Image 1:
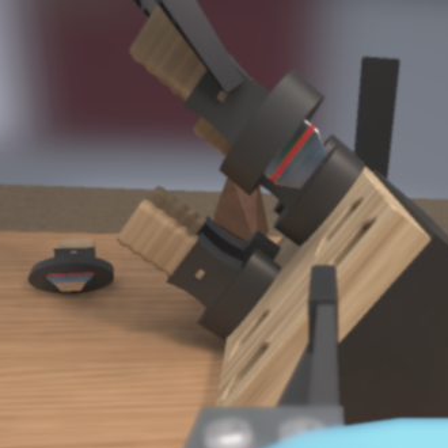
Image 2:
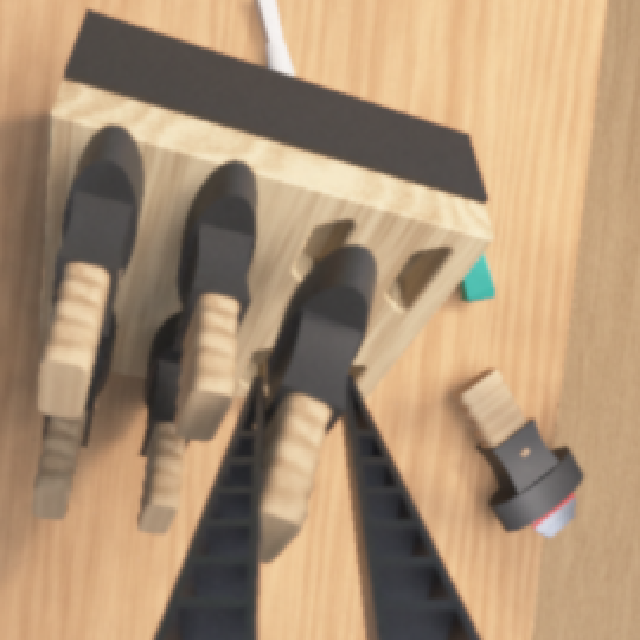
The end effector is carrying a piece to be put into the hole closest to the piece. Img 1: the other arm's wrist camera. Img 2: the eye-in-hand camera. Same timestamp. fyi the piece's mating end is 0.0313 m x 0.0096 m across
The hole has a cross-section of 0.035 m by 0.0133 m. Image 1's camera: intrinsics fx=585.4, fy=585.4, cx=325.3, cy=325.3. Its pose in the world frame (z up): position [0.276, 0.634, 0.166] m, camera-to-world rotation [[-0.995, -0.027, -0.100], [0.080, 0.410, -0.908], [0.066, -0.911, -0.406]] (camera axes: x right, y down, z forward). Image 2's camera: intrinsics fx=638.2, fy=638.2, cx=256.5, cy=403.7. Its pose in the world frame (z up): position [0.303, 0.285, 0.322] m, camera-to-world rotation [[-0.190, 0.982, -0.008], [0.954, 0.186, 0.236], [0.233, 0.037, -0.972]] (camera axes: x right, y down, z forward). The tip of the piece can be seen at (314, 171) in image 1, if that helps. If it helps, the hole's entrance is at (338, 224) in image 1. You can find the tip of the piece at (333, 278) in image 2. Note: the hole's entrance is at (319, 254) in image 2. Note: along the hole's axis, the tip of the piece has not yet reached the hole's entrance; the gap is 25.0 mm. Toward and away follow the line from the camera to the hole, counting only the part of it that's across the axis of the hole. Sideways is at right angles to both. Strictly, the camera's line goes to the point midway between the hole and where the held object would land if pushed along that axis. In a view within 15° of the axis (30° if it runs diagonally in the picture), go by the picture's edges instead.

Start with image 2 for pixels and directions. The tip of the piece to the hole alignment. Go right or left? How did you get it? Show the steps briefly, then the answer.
Tip at (333, 278), hole at (319, 254)
Gap along the axis ≈ 25.0 mm
Pushed straight in, it lands at (330, 228)
Its miss has a component of 12.0 px right
Scale that way ≈ 2.77 px/mm
Offset = 12.0 / 2.77 = 4.3 mm
=> Left
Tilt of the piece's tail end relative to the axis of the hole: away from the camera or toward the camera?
Toward
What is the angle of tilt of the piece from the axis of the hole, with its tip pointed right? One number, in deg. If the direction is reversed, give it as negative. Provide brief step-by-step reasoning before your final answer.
Tip at (333, 278)
50 mm back along its center line: (303, 388)
If it were straight, that would be at (342, 400)
The difference has a component of 37.6 px left
At about 3.5 px/mm, that's 37.6 / 3.5 = 10.7 mm
Its tail end leans asin(10.7 / 50) = 12° that way, so its tip points right
=> 12
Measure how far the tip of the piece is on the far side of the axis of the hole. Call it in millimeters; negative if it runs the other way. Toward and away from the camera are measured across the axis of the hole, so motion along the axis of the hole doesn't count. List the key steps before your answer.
Image 2: tip at (333, 278), hole at (319, 254)
Image 1: tip at (314, 171), hole at (338, 224)
Let g be the gap along the axis, d the offset away from image 2's camera, and s the offset to the right in image 2
s ≈ 4.3 mm
In image 2 it looks 8.1 mm out along the axis: 0.67 g + 0.74 d - 0.01 s = 8.1
In image 1 it looks 24.1 mm out along the axis: 0.97 g - 0.07 d - 0.22 s = 24.1
Solving: g = 25.0 mm, d = -11.6 mm
=> -11.6
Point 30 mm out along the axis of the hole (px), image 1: (290, 186)
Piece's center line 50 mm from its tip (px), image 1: (231, 101)
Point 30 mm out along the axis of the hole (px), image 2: (323, 314)
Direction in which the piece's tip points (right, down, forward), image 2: [0.24, -0.75, 0.61]
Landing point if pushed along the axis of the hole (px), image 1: (354, 204)
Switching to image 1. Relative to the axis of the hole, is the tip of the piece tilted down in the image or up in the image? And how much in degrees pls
Down, 1°
